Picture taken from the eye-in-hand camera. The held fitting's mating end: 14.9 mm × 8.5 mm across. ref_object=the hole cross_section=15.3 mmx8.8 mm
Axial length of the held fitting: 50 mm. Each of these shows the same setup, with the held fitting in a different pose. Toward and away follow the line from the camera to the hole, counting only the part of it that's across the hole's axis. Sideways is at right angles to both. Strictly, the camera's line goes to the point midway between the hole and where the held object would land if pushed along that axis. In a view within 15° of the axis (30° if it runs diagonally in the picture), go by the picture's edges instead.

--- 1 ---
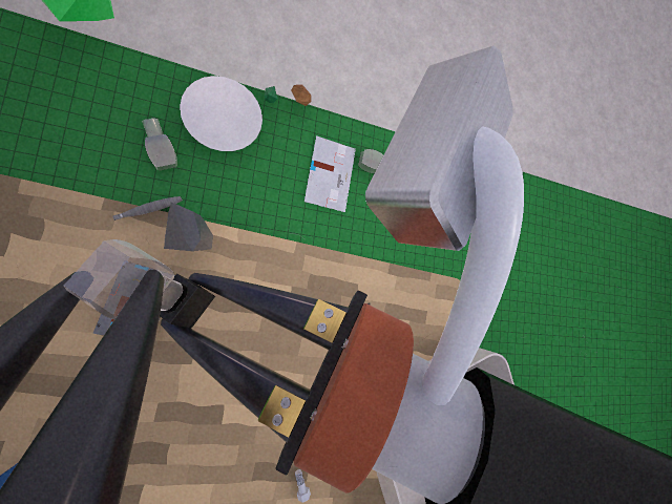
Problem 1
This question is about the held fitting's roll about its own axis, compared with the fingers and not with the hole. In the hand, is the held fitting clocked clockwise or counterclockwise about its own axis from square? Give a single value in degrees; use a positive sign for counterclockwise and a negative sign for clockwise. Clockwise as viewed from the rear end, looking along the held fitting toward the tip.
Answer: -31.6
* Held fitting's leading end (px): [170, 296]
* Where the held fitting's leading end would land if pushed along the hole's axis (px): [173, 297]

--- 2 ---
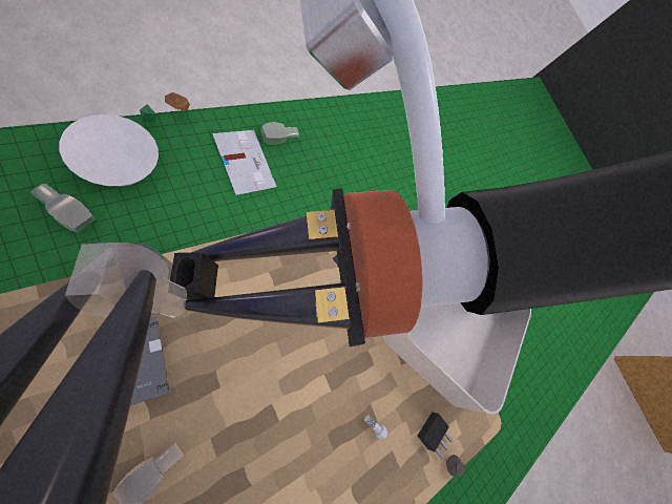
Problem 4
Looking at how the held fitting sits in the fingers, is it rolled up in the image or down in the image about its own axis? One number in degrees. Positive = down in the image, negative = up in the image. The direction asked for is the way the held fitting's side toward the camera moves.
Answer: 0.3
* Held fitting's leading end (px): [177, 302]
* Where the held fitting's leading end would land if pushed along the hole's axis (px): [180, 302]

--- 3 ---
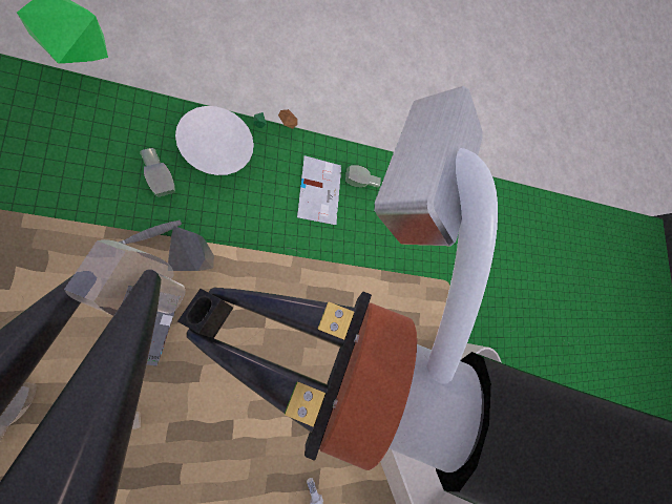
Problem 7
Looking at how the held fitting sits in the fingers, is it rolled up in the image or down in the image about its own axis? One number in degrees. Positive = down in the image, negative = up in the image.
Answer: 21.3
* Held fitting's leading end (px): [173, 298]
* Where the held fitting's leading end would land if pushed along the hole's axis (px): [193, 307]

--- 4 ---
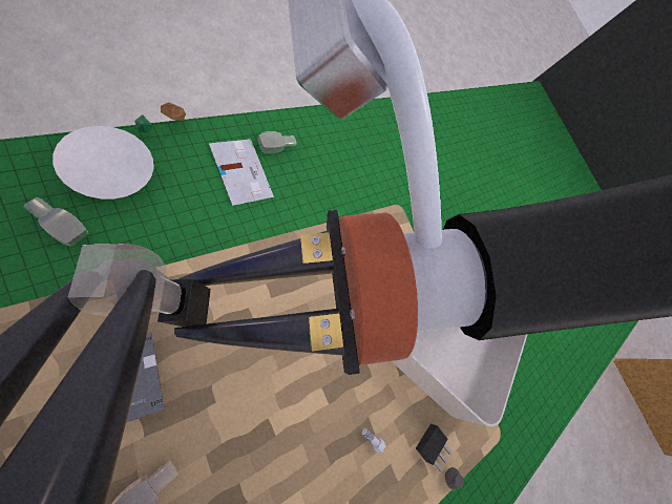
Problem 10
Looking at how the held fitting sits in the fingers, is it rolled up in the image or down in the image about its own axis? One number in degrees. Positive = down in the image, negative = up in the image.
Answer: 0.0
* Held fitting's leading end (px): [171, 298]
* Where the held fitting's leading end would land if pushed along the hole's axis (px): [175, 299]

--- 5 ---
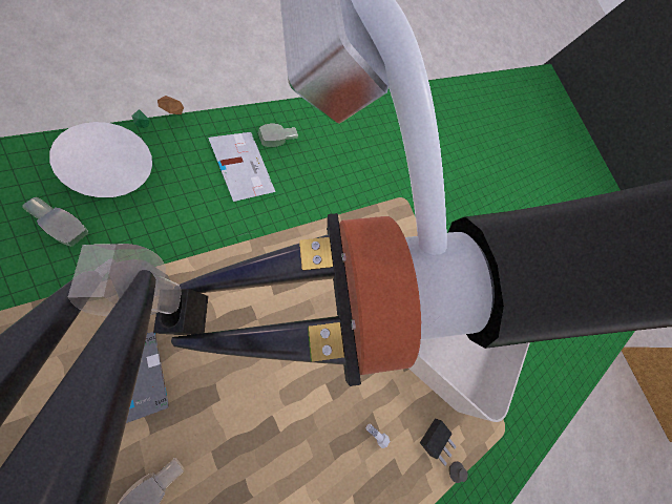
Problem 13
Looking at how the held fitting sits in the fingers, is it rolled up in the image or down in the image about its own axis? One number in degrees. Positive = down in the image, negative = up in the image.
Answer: 0.0
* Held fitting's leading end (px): [171, 298]
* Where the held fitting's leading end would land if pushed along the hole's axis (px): [172, 298]
